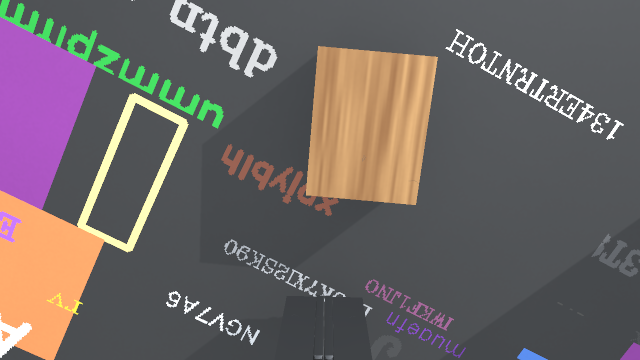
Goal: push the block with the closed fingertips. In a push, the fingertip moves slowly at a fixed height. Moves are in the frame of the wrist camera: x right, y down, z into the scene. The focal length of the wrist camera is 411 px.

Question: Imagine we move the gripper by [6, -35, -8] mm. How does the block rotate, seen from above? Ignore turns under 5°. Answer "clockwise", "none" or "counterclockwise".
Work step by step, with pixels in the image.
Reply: The push goes from [323, 330] to [356, 175].
In the image, it goes mostly up.
The center of mass is at [365, 125].
The push's line passes through the center of mass.
Pushing up, through the center of mass, slides it with almost no turn.
Answer: none

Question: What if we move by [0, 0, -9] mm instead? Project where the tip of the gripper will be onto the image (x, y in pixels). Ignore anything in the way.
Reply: [324, 347]
